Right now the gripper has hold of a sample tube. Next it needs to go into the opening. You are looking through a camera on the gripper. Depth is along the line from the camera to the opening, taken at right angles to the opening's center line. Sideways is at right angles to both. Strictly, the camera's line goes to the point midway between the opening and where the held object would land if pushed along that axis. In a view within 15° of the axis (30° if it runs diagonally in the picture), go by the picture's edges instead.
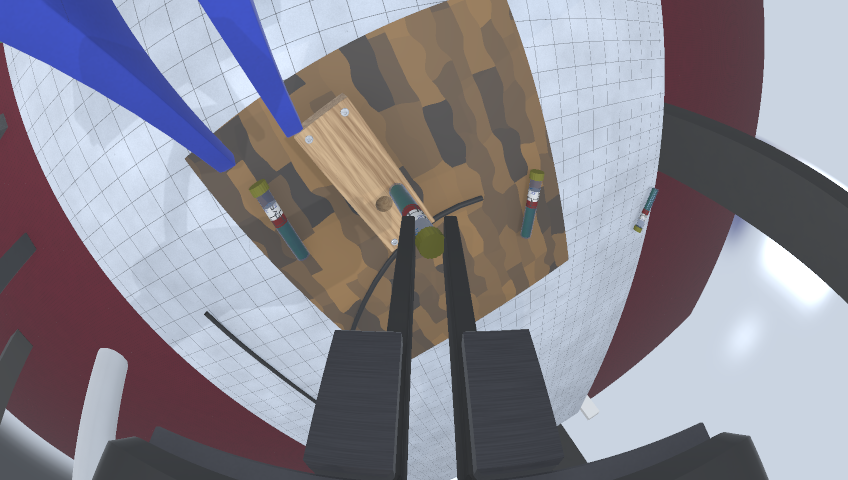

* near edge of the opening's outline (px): (380, 197)
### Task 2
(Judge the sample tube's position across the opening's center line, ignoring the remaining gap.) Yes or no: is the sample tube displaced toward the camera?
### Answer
Yes
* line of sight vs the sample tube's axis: 26°
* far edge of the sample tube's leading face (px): (400, 196)
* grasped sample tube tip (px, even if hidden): (396, 190)
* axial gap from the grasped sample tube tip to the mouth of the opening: 1.4 mm
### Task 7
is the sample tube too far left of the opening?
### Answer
no
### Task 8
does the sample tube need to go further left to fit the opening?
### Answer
yes
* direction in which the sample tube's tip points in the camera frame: [-0.32, -0.50, 0.80]
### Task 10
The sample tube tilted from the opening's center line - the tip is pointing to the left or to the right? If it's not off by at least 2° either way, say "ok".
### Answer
ok
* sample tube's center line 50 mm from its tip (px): (425, 234)
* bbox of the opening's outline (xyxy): [375, 195, 392, 211]
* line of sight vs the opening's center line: 28°
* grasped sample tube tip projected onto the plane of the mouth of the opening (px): (396, 189)
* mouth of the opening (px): (384, 204)
